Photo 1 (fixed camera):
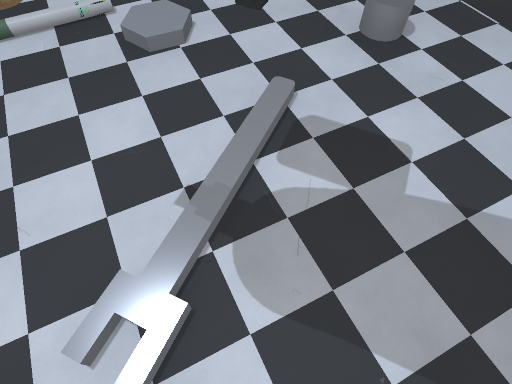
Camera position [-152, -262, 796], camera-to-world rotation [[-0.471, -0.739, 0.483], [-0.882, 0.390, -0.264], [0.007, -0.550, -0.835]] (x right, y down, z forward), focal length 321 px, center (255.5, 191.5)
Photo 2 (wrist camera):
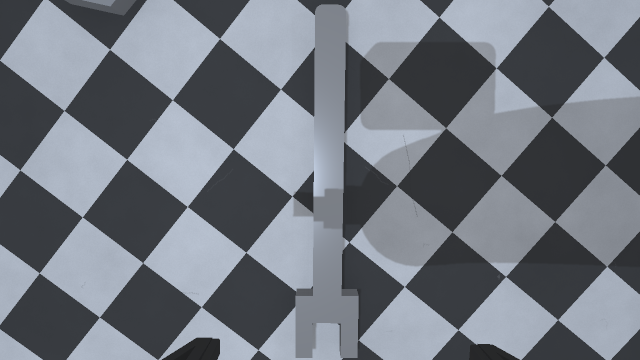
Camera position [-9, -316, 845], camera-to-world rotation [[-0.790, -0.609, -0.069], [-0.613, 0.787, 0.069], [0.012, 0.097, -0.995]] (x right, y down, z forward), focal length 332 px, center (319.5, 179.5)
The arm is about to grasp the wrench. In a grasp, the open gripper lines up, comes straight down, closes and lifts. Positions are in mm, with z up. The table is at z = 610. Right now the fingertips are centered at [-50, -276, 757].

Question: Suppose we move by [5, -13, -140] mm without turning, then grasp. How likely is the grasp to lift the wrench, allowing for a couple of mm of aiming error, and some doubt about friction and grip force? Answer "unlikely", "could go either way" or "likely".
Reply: likely
